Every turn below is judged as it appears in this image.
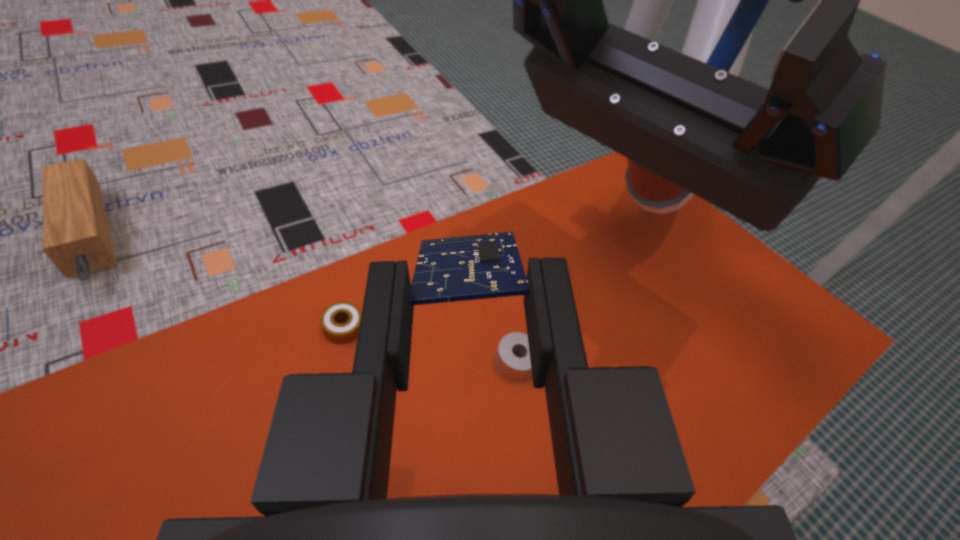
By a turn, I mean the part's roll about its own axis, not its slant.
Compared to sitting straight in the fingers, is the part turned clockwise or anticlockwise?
anticlockwise
